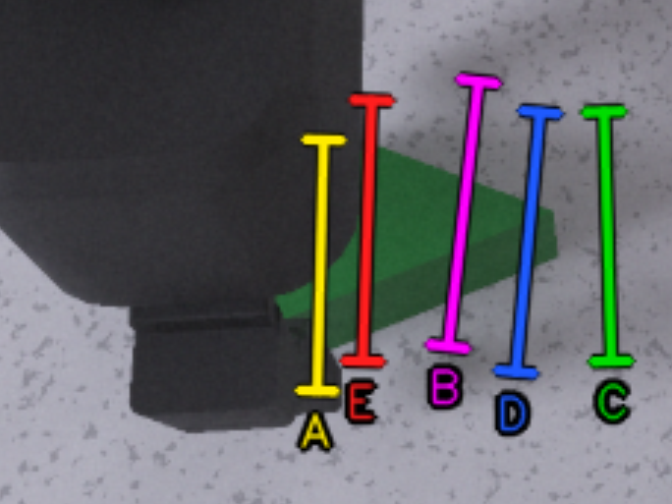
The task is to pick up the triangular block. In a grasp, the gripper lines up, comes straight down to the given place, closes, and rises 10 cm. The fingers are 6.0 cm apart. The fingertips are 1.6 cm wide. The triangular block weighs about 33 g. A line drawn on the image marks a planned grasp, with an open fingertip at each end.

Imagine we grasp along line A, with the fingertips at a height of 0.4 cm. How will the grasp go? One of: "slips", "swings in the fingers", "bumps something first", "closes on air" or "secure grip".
secure grip
